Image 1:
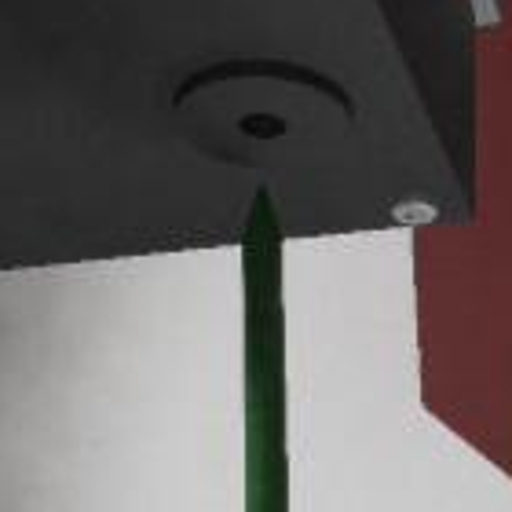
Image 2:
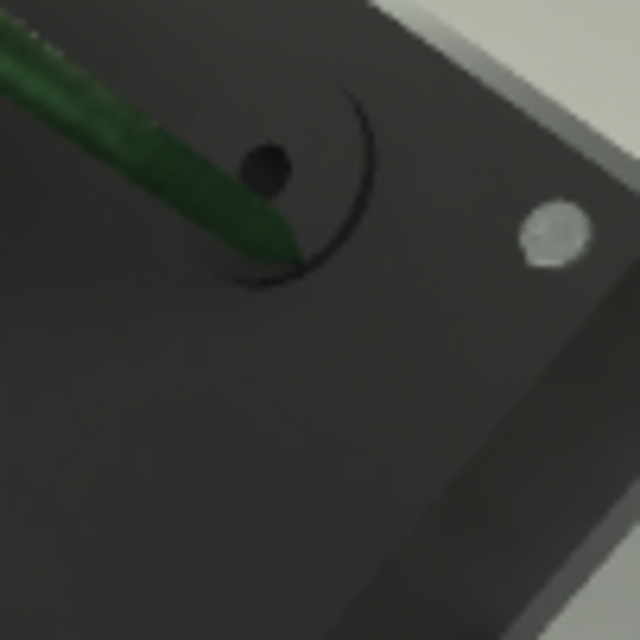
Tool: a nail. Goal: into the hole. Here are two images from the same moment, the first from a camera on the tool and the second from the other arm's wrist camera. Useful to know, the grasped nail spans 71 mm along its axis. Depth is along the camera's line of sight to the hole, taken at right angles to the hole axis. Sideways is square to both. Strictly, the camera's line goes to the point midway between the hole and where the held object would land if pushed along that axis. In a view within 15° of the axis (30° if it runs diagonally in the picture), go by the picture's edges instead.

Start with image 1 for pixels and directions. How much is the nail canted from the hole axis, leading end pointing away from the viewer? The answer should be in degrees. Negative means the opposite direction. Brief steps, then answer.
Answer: Leading end at (261, 185)
30 mm back along its center line: (266, 469)
If it were straight, that would be at (244, 470)
The difference has a component of 1.1 px toward the viewer
At about 2.88 px/mm, that's 1.1 / 2.88 = 0.4 mm
Its rear end leans asin(0.4 / 30) = 1° that way, so its leading end points away from the viewer
Answer: 1
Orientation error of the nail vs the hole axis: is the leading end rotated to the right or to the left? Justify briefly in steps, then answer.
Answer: Leading end at (261, 185)
30 mm back along its center line: (266, 469)
If it were straight, that would be at (244, 470)
The difference has a component of 22.1 px to the right
At about 10.63 px/mm, that's 22.1 / 10.63 = 2.1 mm
Its rear end leans asin(2.1 / 30) = 4° that way, so its leading end points to the left
Answer: Left
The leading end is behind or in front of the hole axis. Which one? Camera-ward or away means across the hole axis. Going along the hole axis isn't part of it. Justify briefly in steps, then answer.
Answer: Image 1: leading end at (261, 185), hole at (262, 126)
Image 2: leading end at (300, 260), hole at (263, 173)
Let g be the gap along the axis, d the offset away from image 1's camera, and s the offset to the right in image 1
s ≈ 0.2 mm
In image 1 it looks 5.9 mm out along the axis: 0.86 g + 0.5 d = 5.9
In image 2 it looks -5.7 mm out along the axis: 0.56 g - 0.72 d - 0.4 s = -5.7
Solving: g = 1.6 mm, d = 9.0 mm
Answer: Behind
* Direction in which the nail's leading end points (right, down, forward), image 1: [-0.02, -0.94, 0.33]
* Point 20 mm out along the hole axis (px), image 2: (123, 94)
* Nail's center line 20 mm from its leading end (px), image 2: (174, 173)
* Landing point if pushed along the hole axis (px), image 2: (309, 265)
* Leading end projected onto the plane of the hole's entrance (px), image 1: (261, 171)
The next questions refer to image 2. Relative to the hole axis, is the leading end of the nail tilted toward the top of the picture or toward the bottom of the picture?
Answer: Down
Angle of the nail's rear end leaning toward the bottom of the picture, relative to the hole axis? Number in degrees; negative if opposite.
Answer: -4
